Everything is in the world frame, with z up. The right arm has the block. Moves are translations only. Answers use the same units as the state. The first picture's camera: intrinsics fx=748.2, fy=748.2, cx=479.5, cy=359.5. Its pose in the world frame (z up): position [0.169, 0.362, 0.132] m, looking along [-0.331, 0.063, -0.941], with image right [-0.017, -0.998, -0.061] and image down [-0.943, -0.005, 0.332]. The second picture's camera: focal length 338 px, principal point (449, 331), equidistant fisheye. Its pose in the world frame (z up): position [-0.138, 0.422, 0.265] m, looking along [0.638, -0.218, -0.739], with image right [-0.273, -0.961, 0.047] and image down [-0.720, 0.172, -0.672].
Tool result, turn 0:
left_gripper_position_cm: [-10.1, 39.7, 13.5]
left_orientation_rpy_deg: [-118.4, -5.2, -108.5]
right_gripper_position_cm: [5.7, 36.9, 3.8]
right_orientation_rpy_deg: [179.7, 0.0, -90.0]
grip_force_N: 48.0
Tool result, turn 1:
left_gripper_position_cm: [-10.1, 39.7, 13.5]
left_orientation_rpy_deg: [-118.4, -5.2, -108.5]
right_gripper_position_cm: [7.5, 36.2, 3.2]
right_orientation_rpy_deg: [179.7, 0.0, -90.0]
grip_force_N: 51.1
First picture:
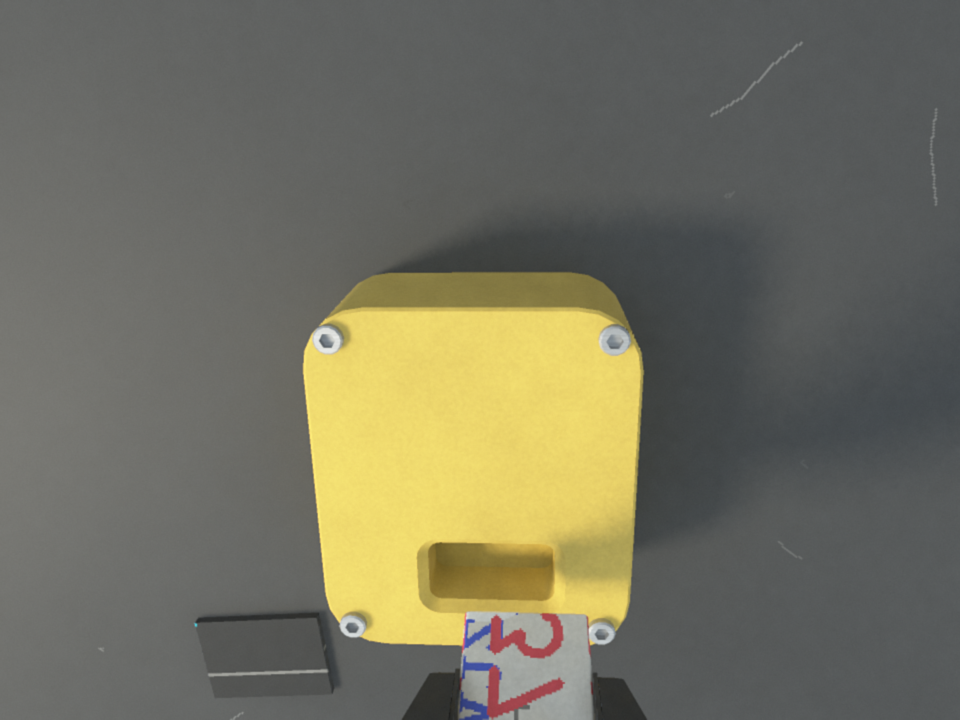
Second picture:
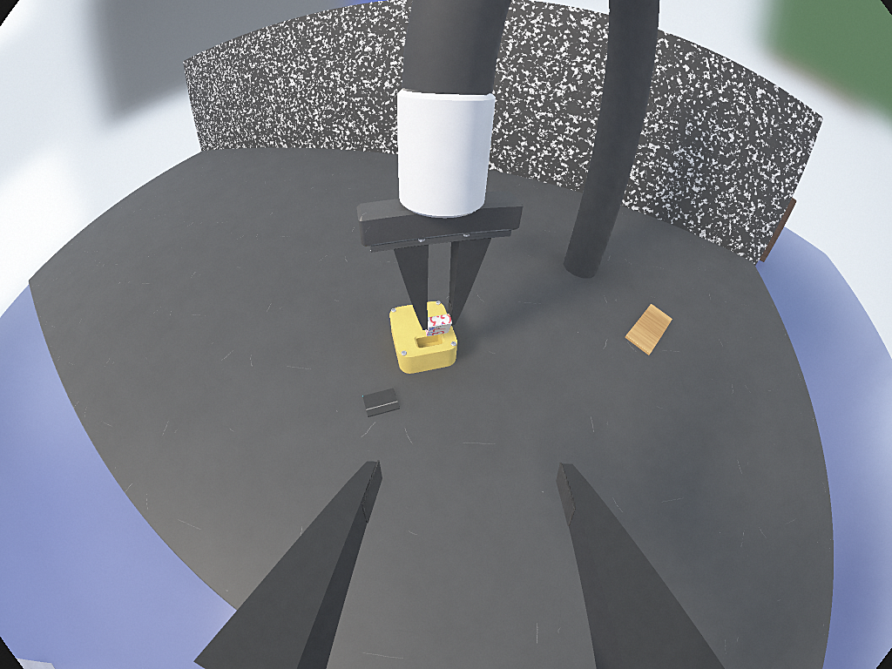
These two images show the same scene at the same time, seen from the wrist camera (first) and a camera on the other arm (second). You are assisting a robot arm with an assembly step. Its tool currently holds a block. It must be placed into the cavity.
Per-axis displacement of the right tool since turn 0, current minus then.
[1.8, -0.7, -0.6]

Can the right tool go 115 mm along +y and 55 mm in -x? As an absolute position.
[2.0, 47.7, 3.2]

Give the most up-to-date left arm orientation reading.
[-118.4, -5.2, -108.5]

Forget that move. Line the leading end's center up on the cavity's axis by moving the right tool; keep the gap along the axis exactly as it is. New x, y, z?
[7.6, 36.9, 3.2]
